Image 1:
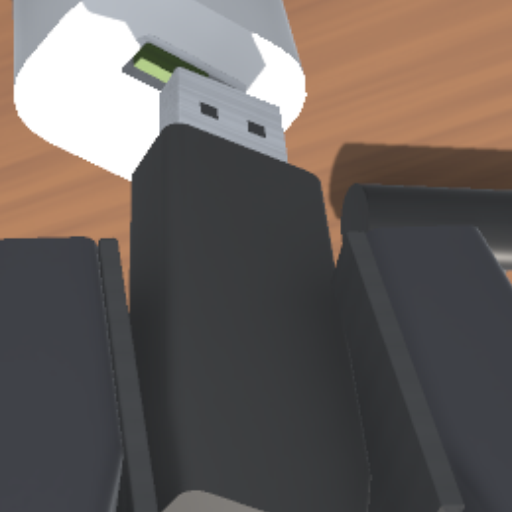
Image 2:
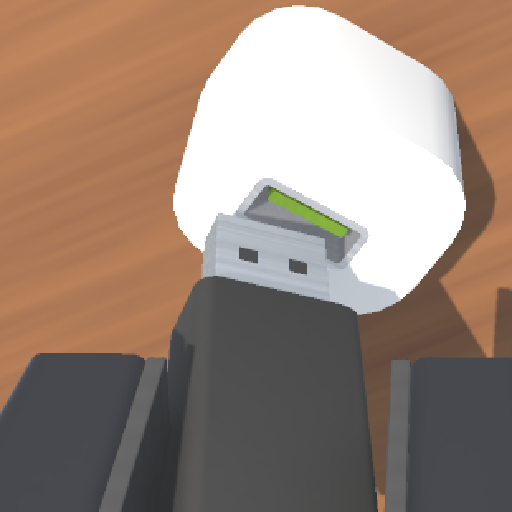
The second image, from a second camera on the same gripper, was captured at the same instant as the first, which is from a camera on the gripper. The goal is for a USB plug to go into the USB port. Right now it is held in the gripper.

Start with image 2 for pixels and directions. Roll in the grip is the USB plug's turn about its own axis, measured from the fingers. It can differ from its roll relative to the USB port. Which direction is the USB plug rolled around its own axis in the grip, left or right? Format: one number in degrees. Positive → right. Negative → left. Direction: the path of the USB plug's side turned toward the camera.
+23

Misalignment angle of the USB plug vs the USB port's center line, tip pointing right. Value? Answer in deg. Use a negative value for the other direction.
-6

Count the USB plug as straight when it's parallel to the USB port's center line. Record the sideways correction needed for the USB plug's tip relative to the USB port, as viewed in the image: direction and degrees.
Right, 6°

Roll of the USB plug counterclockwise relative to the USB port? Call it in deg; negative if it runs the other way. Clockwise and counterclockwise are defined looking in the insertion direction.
+11

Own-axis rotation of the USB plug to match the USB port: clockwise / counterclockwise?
clockwise

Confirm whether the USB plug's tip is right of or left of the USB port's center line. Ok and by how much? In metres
left, 0.004 m

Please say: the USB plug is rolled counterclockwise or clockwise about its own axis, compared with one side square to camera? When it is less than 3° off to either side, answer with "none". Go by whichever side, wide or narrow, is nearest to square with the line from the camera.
clockwise

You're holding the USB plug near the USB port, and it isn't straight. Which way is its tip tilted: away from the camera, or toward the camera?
toward

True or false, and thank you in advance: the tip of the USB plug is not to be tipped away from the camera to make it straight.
False
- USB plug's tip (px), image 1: (219, 100)
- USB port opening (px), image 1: (179, 80)
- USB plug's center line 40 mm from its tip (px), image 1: (242, 420)
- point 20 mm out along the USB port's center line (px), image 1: (202, 219)
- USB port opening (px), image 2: (303, 224)
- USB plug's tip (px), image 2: (265, 240)
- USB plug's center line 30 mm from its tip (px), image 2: (267, 481)
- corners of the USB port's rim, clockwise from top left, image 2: (266, 183), (362, 234), (338, 264), (242, 214)
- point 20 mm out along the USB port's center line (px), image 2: (289, 357)
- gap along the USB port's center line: 0.003 m
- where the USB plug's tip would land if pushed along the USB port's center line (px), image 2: (267, 222)
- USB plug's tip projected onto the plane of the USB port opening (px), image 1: (215, 82)
